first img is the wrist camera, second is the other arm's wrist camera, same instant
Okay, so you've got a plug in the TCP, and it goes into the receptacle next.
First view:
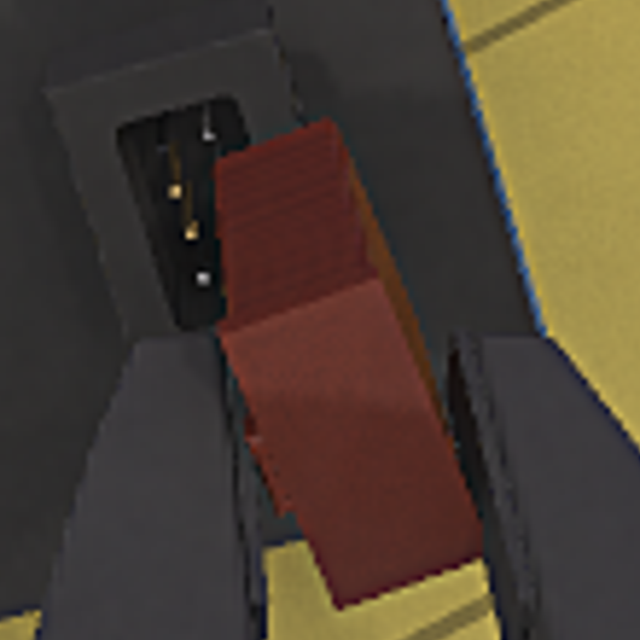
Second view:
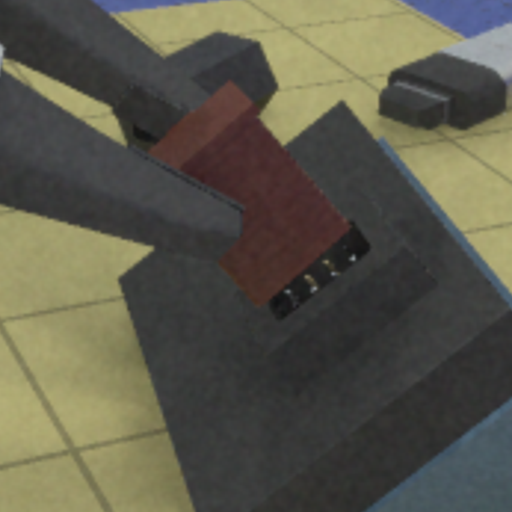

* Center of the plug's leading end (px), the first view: (315, 244)
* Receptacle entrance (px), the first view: (206, 214)
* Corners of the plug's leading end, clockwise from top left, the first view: (208, 161), (332, 114), (420, 327), (297, 372)
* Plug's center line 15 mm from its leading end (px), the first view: (335, 341)
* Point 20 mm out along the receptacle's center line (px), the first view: (217, 333)
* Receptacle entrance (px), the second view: (315, 269)
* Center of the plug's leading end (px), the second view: (294, 254)
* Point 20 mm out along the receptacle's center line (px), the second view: (246, 191)
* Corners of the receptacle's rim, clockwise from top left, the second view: (260, 289), (351, 217), (373, 248), (277, 323)
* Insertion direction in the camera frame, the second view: [0.61, 0.72, 0.33]
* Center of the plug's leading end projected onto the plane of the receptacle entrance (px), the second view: (330, 296)
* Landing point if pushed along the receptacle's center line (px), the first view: (303, 188)
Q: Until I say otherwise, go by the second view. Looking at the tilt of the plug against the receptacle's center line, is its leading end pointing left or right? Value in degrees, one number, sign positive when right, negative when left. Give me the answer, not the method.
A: 0
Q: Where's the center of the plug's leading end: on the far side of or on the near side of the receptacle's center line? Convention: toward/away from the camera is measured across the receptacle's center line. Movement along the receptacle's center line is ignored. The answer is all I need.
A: Near side
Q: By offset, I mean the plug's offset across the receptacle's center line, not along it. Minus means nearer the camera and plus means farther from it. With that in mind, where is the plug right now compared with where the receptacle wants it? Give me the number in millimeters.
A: -8.8 mm
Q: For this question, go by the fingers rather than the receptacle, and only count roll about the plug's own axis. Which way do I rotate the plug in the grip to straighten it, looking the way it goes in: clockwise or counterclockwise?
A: clockwise
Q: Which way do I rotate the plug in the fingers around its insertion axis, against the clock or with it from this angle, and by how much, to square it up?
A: With the clock, 23°
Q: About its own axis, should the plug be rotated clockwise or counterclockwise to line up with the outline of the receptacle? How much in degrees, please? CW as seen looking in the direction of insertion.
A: Clockwise, 5°
